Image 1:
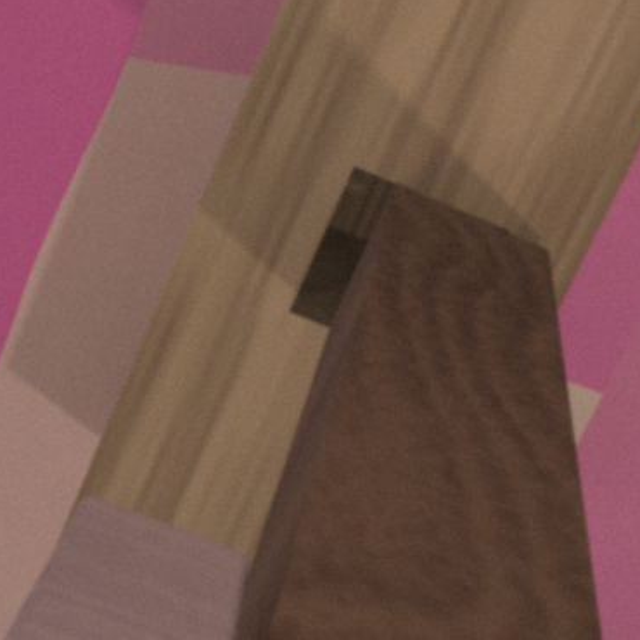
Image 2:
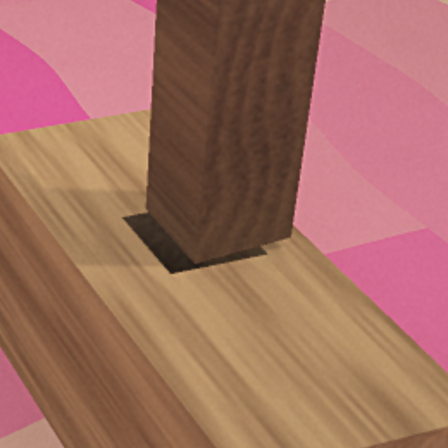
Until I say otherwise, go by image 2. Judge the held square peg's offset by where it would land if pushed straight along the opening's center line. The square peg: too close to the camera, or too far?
Too far
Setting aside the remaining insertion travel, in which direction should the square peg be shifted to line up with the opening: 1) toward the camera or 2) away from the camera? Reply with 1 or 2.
1
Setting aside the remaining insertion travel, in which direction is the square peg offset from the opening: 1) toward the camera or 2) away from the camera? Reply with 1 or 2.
2
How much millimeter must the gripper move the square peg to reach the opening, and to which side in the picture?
3.4 mm to the left
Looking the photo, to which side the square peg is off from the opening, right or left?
Right
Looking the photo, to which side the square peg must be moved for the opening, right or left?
Left
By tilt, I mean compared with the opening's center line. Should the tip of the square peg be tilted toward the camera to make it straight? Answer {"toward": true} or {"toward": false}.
{"toward": true}
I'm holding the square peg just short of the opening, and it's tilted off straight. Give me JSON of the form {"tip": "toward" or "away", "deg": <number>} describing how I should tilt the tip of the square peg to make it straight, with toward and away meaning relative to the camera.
{"tip": "toward", "deg": 3}
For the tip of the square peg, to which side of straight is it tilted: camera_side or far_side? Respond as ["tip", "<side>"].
["tip", "far_side"]
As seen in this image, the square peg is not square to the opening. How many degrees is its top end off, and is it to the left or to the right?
4 degrees, to the left
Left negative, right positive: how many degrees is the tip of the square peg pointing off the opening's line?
4°
